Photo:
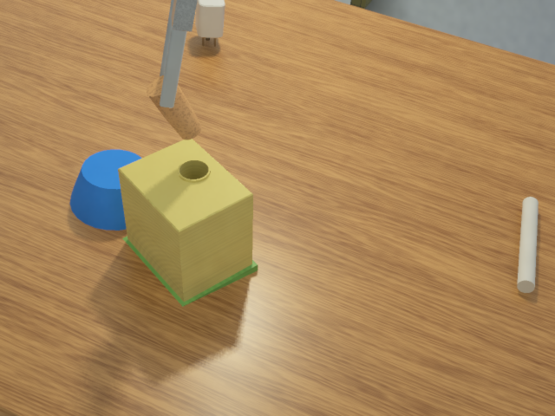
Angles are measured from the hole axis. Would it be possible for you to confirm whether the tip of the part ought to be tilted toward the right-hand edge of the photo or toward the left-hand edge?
It ought to be tilted toward the left-hand edge.
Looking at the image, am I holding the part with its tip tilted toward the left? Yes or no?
No
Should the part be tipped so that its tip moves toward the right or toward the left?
Its tip should move toward the left.
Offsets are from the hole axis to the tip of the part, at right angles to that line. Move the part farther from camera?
No
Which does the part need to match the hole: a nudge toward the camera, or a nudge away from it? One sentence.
It needs a nudge toward the camera.
